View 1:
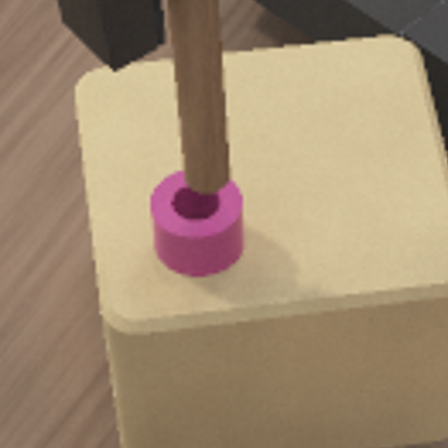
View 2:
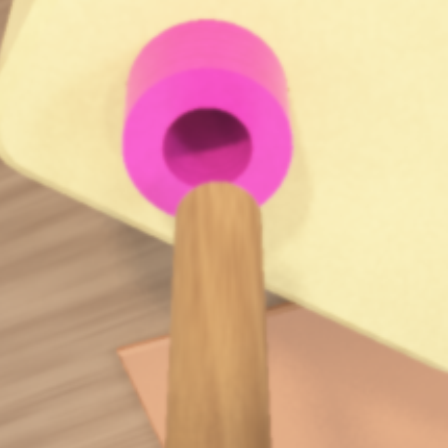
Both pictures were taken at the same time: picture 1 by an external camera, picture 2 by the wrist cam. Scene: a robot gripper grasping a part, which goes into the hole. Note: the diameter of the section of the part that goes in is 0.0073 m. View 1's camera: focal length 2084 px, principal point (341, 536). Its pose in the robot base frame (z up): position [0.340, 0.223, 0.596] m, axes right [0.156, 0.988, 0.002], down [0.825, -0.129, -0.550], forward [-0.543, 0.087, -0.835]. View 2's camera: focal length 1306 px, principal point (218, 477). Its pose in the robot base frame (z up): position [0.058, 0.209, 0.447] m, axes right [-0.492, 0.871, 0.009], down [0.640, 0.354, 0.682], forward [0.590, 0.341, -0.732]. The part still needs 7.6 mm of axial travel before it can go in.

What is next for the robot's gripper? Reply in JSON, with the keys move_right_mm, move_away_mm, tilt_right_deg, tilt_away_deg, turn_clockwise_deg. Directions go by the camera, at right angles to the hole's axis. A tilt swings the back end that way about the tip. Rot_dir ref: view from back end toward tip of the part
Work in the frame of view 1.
{"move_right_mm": -2.1, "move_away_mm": 1.6, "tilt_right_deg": 0, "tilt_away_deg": 1, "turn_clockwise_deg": 0}

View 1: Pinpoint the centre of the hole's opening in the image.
(196, 202)

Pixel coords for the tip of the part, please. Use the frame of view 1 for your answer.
(207, 176)

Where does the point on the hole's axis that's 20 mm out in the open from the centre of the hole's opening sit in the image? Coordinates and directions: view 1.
(188, 113)

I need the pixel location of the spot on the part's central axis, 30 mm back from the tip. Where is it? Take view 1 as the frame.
(195, 35)

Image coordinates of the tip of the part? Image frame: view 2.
(218, 220)

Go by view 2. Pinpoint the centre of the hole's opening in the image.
(207, 148)

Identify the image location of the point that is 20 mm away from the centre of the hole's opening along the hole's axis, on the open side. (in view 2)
(208, 279)

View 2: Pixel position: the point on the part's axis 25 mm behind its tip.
(218, 412)

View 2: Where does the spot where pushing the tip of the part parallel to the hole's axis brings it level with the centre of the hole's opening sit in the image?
(217, 174)

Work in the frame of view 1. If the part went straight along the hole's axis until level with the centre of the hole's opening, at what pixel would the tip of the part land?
(209, 208)

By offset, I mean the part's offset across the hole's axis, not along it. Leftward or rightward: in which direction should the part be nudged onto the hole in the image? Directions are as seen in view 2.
Leftward
